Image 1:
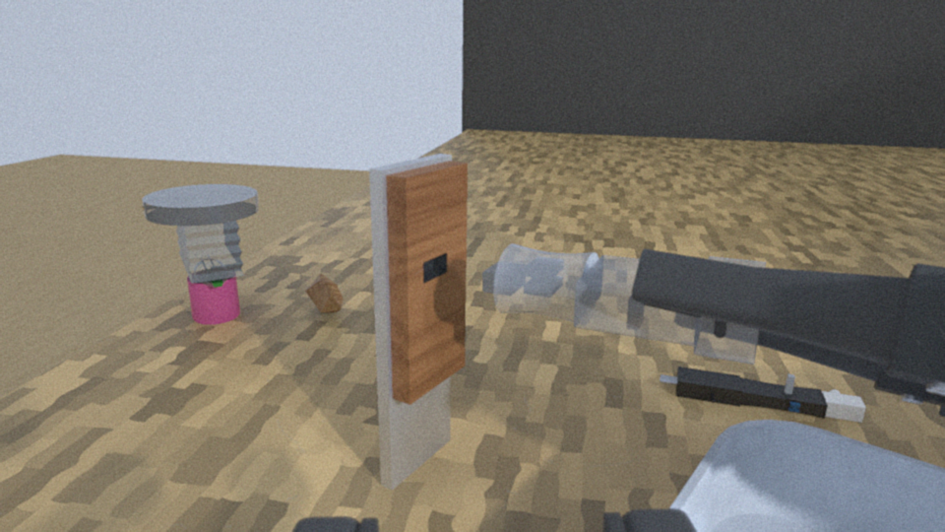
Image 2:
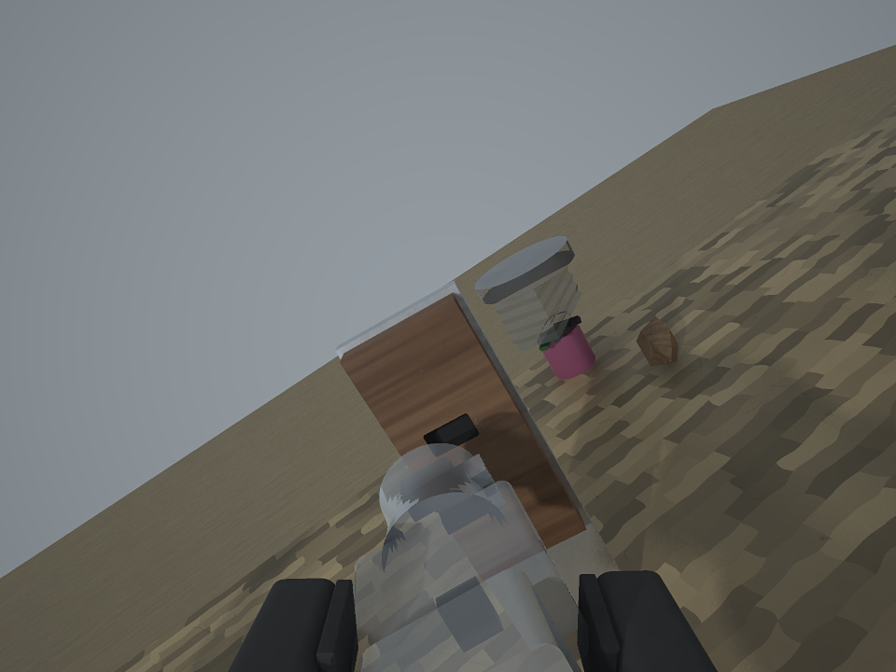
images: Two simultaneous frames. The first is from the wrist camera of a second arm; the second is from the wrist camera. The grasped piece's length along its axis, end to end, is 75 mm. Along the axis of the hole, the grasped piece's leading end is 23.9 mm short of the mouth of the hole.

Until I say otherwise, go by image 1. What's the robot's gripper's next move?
Swing the grasped piece's tail end 5 deg toward the bottom of the picture and 7 deg nearer to the camera, pivoting on its tip. Shift the grasped piece 1.3 mm toward the bottom of the picture and 5.6 mm further from the camera. Then guide it straight in.
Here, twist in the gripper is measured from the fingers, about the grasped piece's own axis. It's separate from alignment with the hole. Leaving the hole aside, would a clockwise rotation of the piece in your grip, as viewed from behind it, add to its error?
No
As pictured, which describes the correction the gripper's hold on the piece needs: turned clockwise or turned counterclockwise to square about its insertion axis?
It needs to be turned clockwise.
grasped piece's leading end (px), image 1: (490, 276)
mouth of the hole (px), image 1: (435, 267)
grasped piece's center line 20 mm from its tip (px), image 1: (554, 284)
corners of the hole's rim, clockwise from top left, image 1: (422, 262), (447, 252), (447, 272), (423, 284)
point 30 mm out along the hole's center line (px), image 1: (515, 286)
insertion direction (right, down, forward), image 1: [-0.84, -0.19, 0.51]
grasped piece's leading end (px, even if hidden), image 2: (429, 478)
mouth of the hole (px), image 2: (451, 435)
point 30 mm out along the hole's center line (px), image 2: (455, 495)
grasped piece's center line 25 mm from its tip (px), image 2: (442, 533)
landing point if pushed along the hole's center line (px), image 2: (429, 433)
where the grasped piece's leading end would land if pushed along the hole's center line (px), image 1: (427, 261)
